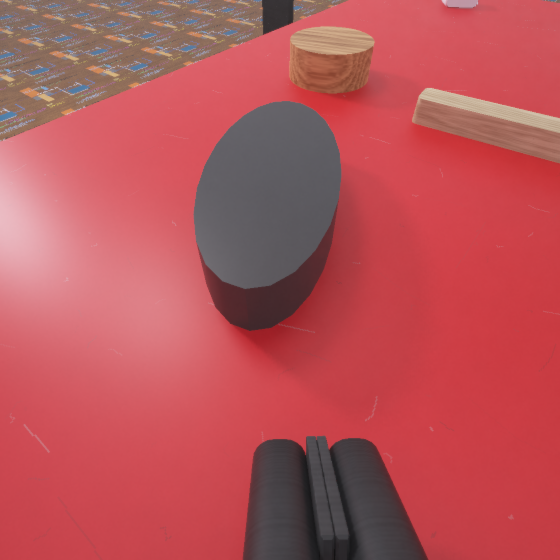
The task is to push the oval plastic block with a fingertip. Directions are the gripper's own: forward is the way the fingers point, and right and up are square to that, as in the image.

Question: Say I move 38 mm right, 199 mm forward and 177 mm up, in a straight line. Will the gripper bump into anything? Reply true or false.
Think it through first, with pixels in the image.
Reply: Path of the gripper's tip: (315, 455) to (339, 66)
Height above the table: 15 mm to 15 mm
After 52 mm, a finger hits the oval plastic block at (282, 290).
Answer: true

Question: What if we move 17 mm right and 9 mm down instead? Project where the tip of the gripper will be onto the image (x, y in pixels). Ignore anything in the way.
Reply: (377, 485)

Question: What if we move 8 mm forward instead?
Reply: (312, 438)

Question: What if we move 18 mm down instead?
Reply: (315, 517)
